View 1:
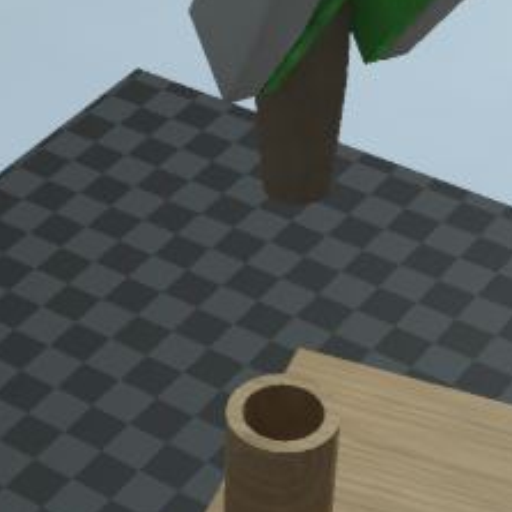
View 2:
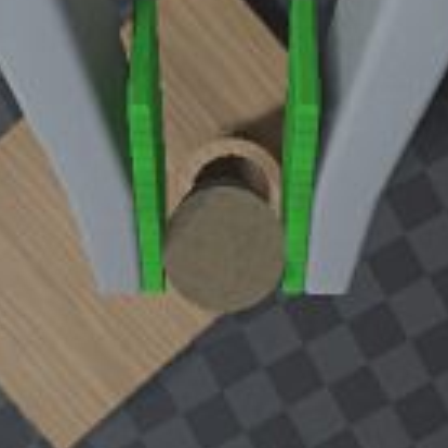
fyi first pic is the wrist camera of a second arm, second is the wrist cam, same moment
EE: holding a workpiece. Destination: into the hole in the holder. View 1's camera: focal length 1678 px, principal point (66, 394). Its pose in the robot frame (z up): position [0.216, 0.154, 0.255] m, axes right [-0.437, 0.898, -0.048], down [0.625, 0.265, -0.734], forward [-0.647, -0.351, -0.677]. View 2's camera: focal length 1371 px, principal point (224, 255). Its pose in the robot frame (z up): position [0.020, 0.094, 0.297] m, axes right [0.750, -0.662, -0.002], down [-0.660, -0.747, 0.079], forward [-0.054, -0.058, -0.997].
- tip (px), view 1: (297, 186)
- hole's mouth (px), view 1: (283, 412)
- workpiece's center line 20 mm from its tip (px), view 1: (300, 71)
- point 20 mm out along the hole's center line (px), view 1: (288, 323)
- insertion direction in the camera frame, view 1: [0.05, 0.73, 0.68]
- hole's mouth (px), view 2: (231, 194)
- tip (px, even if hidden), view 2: (223, 217)
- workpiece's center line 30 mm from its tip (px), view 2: (223, 241)
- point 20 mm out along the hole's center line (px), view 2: (231, 199)
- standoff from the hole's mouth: 46.1 mm
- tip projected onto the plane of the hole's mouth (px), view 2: (224, 203)
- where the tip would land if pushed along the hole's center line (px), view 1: (285, 404)

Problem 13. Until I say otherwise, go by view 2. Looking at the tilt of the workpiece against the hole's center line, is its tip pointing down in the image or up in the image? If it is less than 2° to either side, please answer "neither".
up

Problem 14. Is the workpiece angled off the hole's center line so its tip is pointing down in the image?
no

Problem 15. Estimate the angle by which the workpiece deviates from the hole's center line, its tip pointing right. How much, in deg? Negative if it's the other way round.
0

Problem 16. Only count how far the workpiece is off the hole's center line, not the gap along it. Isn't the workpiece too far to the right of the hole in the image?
No

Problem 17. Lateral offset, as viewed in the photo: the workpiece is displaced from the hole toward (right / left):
Left

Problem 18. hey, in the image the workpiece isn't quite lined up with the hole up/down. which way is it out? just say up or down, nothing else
down

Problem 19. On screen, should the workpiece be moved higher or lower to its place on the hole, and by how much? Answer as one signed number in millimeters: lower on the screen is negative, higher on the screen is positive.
+1.6 mm

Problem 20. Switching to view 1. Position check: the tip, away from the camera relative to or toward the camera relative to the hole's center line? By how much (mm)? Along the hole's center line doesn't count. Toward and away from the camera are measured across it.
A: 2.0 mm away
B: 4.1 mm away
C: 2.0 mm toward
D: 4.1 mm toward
A

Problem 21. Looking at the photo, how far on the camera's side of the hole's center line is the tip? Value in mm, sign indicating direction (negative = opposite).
-2.0
